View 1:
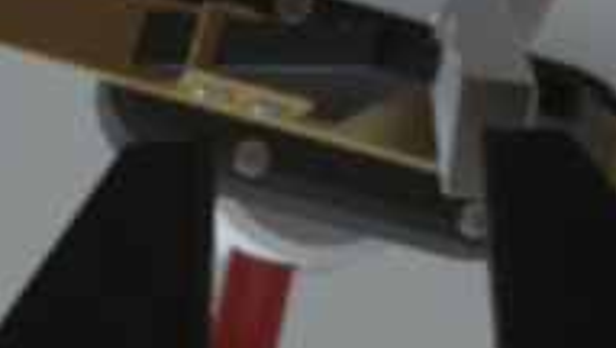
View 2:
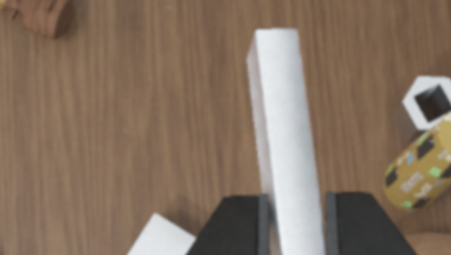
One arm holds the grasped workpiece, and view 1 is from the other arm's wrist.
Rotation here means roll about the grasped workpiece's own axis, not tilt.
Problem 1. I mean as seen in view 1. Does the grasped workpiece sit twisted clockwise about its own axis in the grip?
No
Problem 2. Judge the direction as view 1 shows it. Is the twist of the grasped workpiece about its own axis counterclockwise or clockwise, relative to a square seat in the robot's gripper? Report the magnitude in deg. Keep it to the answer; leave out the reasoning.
Counterclockwise, 11°
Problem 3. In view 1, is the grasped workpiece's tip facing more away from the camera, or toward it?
Toward
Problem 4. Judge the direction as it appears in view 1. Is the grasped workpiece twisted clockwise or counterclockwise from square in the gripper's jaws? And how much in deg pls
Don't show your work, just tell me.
Counterclockwise, 11°
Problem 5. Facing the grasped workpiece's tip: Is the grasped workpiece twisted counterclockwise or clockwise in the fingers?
Counterclockwise
